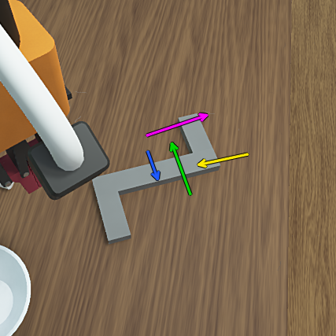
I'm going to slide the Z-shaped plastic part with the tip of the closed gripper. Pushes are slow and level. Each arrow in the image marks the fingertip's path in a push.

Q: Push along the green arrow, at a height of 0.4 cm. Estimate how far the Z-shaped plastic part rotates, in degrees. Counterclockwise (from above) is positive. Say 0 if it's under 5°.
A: 33

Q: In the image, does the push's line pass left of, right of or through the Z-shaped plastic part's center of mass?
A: Right of it

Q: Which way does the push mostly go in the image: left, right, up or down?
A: up

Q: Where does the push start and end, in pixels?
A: From (190, 194) to (171, 143)
